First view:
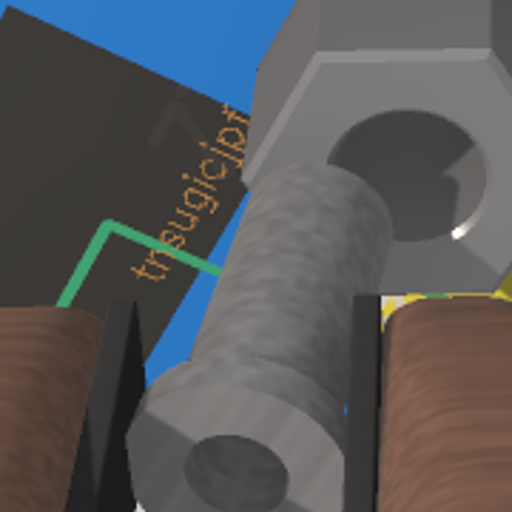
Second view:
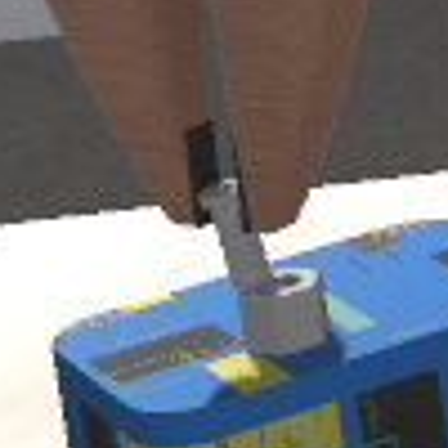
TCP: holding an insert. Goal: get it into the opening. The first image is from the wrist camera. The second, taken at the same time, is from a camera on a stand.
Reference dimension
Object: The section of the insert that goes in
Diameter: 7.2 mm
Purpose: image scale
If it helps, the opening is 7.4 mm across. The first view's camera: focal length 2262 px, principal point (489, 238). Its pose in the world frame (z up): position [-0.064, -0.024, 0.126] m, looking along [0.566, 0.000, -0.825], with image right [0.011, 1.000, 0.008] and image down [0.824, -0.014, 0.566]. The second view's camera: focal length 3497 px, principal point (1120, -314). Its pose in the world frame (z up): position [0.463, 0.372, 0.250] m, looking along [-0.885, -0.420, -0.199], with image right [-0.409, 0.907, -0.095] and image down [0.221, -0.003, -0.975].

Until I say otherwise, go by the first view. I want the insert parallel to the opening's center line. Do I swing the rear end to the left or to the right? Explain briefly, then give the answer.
Tip at (319, 224)
10 mm back along its center line: (276, 355)
If it were straight, that would be at (307, 351)
The difference has a component of 30.9 px to the left
At about 22.66 px/mm, that's 30.9 / 22.66 = 1.4 mm
Its rear end leans asin(1.4 / 10) = 8° that way, so its tip points to the right
=> right
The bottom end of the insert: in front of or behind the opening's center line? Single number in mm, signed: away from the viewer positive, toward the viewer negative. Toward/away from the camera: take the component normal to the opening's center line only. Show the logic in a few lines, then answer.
The first view: tip at (319, 224), opening at (408, 181)
The second view: tip at (252, 281), opening at (279, 282)
Let g be the gap along the axis, d the offset away from the first view's camera, and s the offset to the right in the first view
s ≈ -4.1 mm
In the first view it looks 2.2 mm out along the axis: 0.55 g + 0.84 d + 0.03 s = 2.2
In the second view it looks 1.0 mm out along the axis: 0.94 g - 0.23 d - 0.24 s = 1.0
Solving: g = 0.6 mm, d = 2.4 mm
=> 2.4
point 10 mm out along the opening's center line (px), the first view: (403, 305)
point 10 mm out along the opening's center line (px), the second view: (271, 229)
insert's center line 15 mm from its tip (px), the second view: (229, 203)
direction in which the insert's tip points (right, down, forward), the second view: [0.23, 0.96, 0.16]
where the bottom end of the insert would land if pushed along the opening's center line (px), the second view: (253, 285)
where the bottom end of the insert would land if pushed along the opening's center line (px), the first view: (320, 217)
